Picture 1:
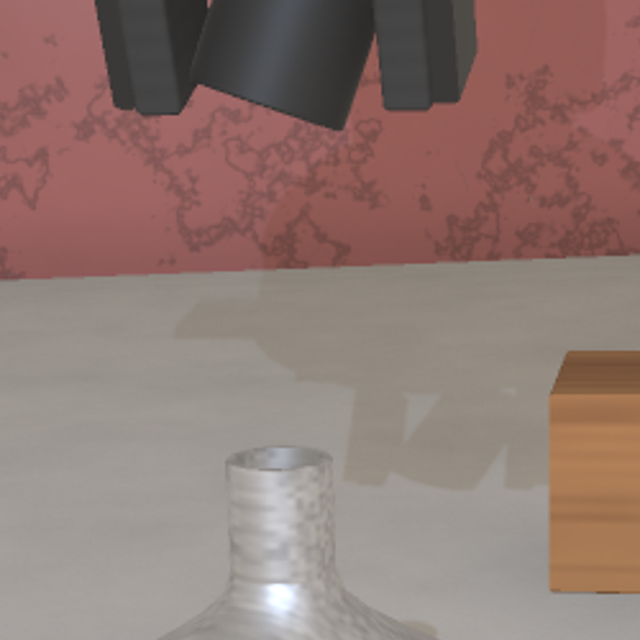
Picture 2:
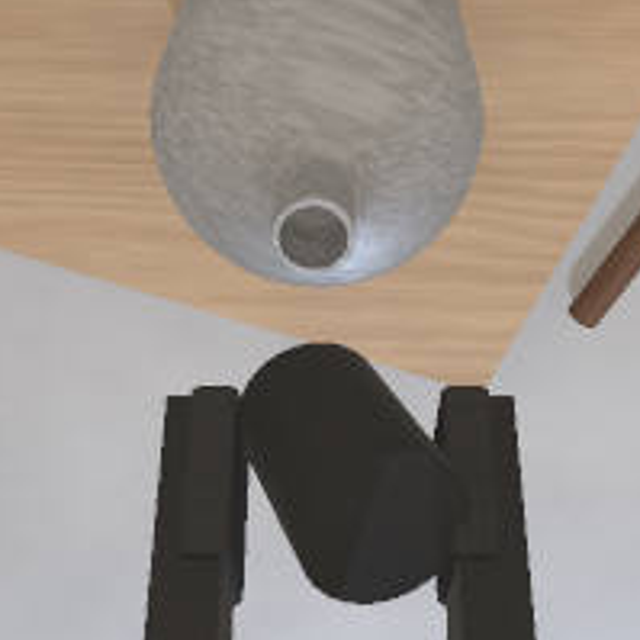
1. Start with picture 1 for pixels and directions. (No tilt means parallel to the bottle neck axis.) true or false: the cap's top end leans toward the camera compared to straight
false

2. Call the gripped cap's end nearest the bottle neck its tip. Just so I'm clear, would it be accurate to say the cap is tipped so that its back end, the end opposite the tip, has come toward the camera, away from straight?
No

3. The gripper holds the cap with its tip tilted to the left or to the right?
The tip is tilted to the left.

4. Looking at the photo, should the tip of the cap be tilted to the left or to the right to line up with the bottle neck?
To the right.
